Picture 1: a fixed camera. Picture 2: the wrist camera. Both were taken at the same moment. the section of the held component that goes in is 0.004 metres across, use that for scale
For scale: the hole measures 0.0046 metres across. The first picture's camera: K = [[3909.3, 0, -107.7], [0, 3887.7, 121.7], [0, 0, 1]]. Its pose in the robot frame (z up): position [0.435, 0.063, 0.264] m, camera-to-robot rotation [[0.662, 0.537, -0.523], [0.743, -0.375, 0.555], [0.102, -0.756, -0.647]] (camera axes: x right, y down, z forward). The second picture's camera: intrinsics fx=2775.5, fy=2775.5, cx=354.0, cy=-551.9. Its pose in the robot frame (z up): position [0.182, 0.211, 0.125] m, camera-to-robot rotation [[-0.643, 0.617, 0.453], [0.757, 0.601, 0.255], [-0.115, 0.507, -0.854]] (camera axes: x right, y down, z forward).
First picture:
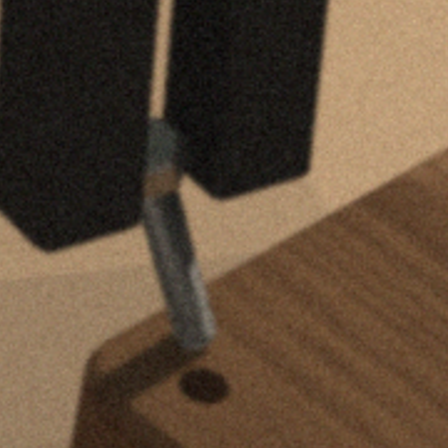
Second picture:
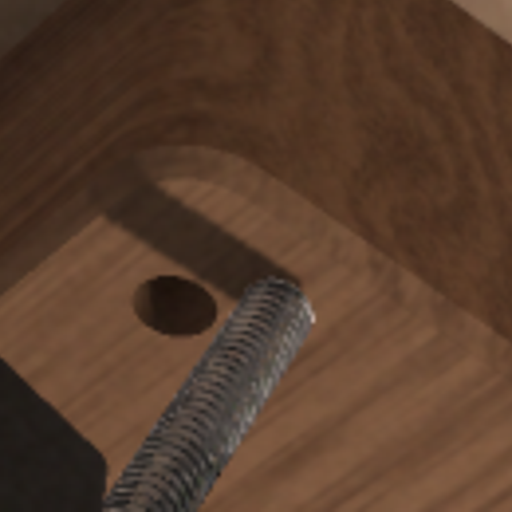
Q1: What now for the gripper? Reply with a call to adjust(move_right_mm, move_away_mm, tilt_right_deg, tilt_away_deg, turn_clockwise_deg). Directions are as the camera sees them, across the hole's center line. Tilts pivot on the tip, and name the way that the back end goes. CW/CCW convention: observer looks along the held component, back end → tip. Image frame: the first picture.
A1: adjust(1.8, -5.7, 16, 13, 0)
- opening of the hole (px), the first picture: (203, 385)
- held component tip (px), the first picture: (194, 333)
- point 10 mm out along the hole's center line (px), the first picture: (221, 305)
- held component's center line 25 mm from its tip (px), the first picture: (148, 162)
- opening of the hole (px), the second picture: (174, 306)
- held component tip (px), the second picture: (279, 309)
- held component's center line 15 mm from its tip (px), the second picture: (176, 467)
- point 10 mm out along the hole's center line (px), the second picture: (141, 459)
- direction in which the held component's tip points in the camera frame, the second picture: [0.30, -0.21, 0.93]
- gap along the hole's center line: 1 mm
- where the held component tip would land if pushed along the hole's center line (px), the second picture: (281, 297)
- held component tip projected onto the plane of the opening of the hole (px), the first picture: (193, 339)
